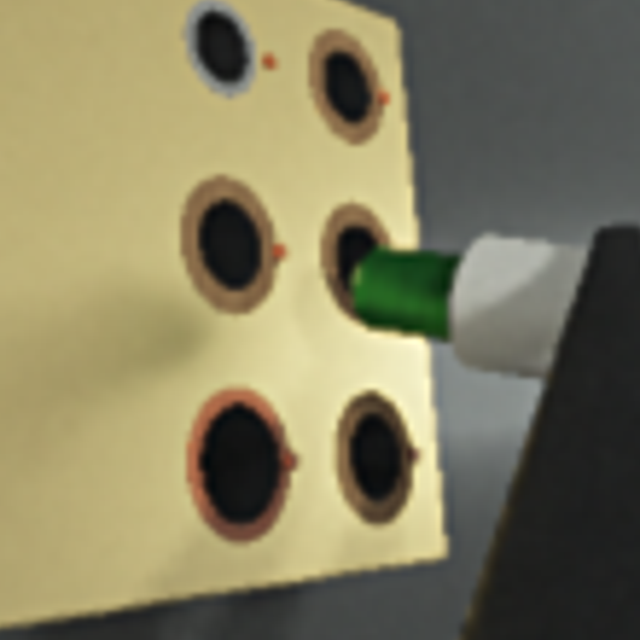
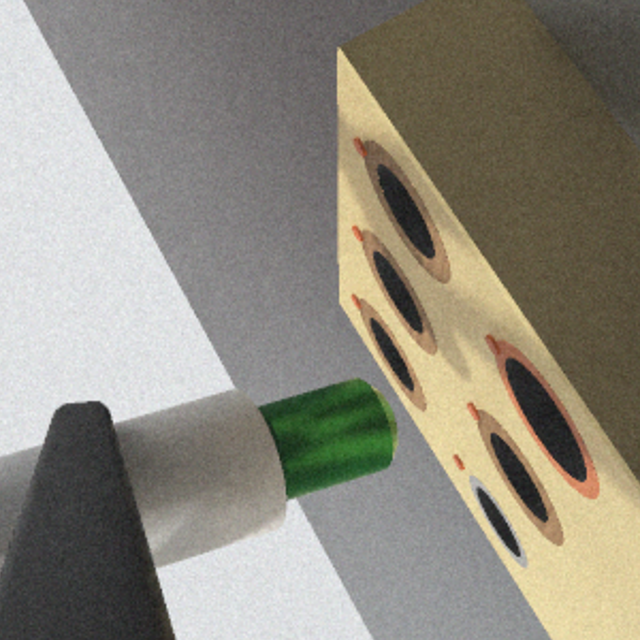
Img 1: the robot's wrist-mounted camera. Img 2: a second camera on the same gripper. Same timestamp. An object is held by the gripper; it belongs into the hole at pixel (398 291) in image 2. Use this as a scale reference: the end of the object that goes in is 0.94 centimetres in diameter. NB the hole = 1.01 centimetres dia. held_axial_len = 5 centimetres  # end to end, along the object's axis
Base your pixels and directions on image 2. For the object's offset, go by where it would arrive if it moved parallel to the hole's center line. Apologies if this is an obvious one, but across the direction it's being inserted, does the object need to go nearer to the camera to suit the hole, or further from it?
further
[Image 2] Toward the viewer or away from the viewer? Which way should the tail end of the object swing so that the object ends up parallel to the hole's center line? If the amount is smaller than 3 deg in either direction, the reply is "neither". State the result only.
away
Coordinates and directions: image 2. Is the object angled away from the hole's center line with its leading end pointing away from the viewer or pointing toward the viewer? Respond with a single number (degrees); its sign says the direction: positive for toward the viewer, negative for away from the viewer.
-15
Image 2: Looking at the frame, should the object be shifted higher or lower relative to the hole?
Higher
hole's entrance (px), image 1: (360, 263)
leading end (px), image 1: (367, 286)
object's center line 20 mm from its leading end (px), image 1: (532, 309)
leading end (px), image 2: (381, 420)
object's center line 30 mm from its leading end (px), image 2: (99, 506)
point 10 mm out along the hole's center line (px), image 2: (316, 336)
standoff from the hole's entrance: 9.7 mm
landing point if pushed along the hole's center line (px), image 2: (465, 373)
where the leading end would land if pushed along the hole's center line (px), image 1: (297, 303)
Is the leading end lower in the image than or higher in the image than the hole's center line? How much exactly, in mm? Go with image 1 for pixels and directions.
lower, 2.7 mm
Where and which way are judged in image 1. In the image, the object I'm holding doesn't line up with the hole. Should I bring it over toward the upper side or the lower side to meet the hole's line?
upper
